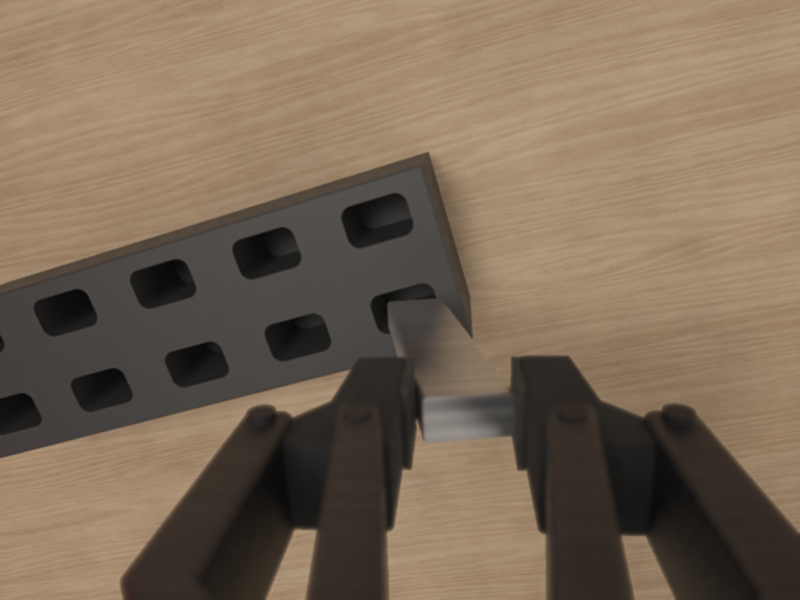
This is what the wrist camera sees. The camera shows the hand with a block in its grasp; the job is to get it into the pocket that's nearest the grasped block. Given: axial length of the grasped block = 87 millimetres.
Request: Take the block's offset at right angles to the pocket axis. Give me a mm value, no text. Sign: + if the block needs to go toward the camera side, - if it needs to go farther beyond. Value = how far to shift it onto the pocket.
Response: -7.7
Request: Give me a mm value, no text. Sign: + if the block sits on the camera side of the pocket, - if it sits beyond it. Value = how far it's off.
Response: 7.7
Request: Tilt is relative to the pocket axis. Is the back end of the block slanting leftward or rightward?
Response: It slants rightward.
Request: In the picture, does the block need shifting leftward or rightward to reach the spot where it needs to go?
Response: It needs shifting leftward.
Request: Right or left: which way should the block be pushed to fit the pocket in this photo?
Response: It should be pushed to the left.
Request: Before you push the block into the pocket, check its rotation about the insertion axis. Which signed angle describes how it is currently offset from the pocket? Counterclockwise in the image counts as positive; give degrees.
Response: -14°
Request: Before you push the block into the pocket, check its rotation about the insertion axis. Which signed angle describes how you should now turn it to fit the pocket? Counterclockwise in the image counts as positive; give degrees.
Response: +14°
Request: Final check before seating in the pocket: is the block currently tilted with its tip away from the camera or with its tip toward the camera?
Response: It is tilted with its tip 8° away from the camera.
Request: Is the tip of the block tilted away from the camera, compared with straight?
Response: Yes
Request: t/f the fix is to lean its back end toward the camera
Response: false
